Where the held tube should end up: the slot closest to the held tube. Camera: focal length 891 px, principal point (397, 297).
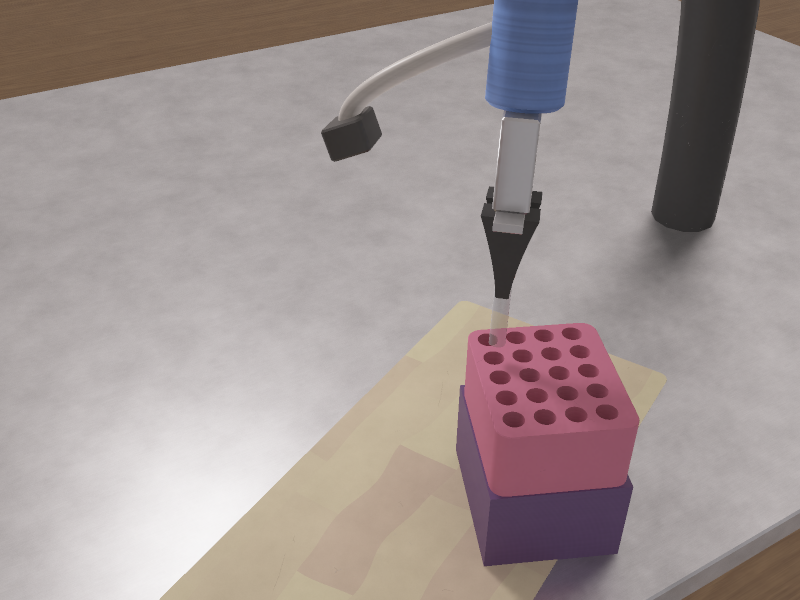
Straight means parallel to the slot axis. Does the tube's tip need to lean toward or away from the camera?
It needs to lean away from the camera.
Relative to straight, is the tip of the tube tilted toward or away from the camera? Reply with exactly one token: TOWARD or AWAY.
TOWARD
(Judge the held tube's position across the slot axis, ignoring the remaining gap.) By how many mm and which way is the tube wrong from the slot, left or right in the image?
1.3 mm right
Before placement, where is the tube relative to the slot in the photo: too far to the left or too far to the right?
It's too far to the right.
